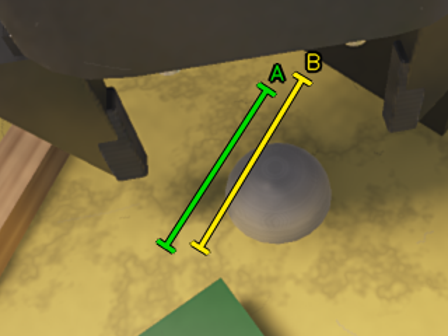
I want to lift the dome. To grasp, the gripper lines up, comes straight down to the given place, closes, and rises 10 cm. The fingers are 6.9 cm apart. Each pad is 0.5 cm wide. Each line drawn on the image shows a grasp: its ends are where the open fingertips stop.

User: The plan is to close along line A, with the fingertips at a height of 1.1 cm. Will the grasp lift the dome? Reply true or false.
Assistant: false
